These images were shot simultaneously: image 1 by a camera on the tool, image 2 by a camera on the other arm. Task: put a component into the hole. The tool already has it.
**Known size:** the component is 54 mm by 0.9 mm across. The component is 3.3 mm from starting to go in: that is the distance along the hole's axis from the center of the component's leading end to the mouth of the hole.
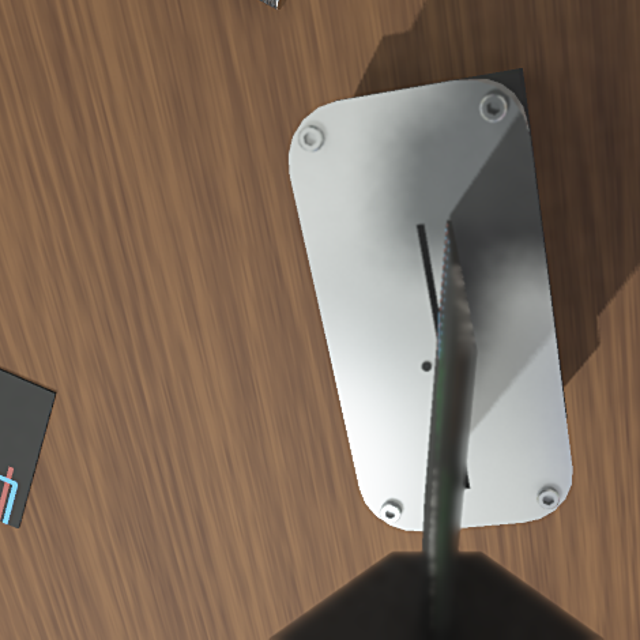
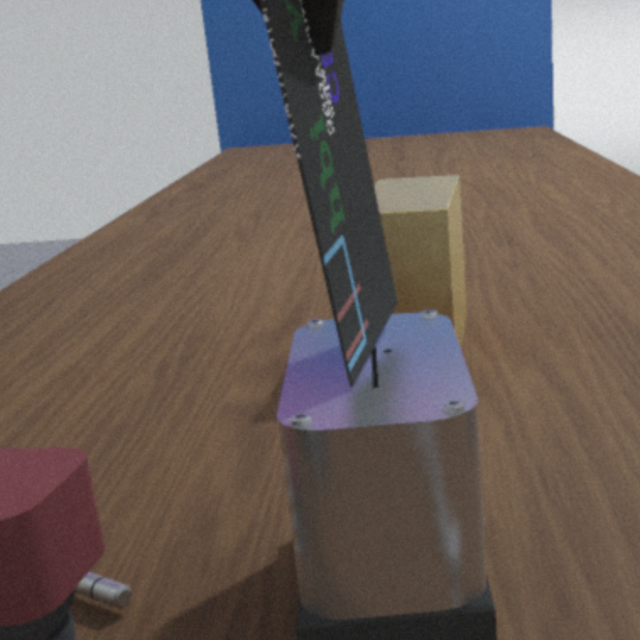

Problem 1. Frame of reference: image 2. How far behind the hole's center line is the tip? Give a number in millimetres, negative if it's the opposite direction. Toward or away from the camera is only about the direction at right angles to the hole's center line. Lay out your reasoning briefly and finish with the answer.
Image 2: tip at (376, 341), hole at (373, 352)
Image 1: tip at (437, 365), hole at (444, 364)
Let g be the gap along the axis, d the offset away from image 2's camera, and s the offset to the right in image 2
s ≈ 0.9 mm
In image 2 it looks 2.8 mm out along the axis: 0.96 g + 0.29 d = 2.8
In image 1 it looks 0.6 mm out along the axis: 0.38 g + 0.85 d + 0.36 s = 0.6
Solving: g = 3.3 mm, d = -1.1 mm
=> -1.1

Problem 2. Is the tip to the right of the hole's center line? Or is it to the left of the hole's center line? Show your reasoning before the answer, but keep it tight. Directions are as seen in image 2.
Tip at (376, 341), hole at (373, 352)
Gap along the axis ≈ 3.3 mm
Pushed straight in, it lands at (377, 354)
Its miss has a component of 3.6 px to the right
Scale that way ≈ 3.97 px/mm
Offset = 3.6 / 3.97 = 0.9 mm
=> right

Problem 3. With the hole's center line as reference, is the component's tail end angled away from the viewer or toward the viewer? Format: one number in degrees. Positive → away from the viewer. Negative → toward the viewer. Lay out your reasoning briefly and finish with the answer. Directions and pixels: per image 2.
If it were straight, the component would be seen about 74° from end-on
It's seen about 70° from end-on
Its tail end leans 74 - 70 = 4° toward the viewer, so its tip points away from the viewer
=> -4

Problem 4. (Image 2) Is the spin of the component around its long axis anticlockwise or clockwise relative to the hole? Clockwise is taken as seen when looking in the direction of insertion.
clockwise

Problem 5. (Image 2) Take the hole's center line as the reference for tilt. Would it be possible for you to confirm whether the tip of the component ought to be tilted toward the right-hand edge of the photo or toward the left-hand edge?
It ought to be tilted toward the left-hand edge.

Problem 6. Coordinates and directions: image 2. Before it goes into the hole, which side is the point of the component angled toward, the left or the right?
It's angled toward the right.

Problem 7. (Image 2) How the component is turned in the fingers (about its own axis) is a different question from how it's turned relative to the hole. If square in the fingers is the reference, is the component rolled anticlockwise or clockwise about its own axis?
clockwise
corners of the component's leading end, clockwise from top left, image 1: (445, 227), (450, 228), (429, 491), (424, 491)
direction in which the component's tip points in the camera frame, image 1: [0.00, -0.22, 0.98]
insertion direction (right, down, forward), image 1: [0.10, -0.31, 0.95]
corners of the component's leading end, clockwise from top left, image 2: (393, 305), (397, 305), (354, 384), (351, 384)
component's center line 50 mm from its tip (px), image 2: (333, 140)
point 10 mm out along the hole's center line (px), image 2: (370, 314)
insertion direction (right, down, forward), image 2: [0.06, 0.94, 0.35]
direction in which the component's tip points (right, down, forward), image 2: [0.18, 0.89, 0.41]
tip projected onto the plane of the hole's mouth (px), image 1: (439, 358)

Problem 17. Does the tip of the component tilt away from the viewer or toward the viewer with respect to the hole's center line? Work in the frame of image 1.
away
